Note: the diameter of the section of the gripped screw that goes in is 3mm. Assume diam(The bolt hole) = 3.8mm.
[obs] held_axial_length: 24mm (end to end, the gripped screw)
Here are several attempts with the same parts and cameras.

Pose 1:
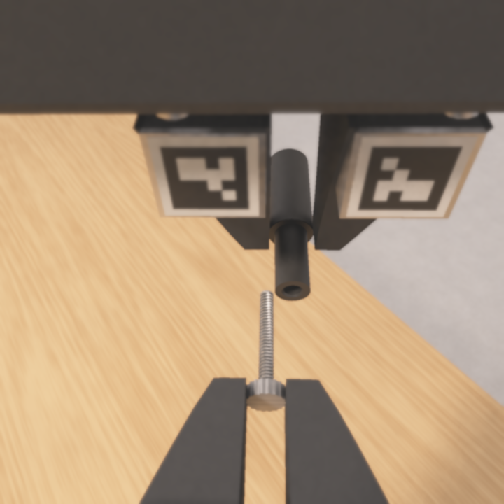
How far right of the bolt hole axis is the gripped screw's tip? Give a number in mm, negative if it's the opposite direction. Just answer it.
-6
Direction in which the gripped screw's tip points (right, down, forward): [0.03, -0.72, 0.69]
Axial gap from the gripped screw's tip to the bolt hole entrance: 1 mm

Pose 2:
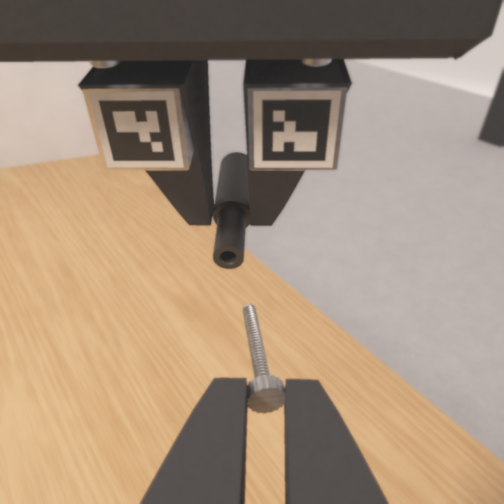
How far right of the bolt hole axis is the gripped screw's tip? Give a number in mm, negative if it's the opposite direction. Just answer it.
6
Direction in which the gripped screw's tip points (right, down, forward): [-0.13, -0.57, 0.81]
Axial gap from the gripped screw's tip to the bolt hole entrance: 16 mm
